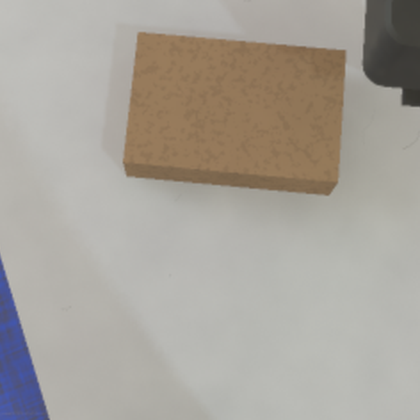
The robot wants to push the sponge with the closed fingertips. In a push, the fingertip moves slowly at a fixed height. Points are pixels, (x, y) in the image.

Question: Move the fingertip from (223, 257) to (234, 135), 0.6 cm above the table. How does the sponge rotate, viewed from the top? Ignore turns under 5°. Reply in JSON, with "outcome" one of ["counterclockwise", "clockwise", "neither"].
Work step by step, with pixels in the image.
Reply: In the image, it goes mostly up.
The center of mass is at (234, 114). Projected to the push's height, it's at (233, 119).
The push's line passes through the center of mass.
Pushing up, through the center of mass, slides it with almost no turn.
Answer: {"outcome": "neither"}
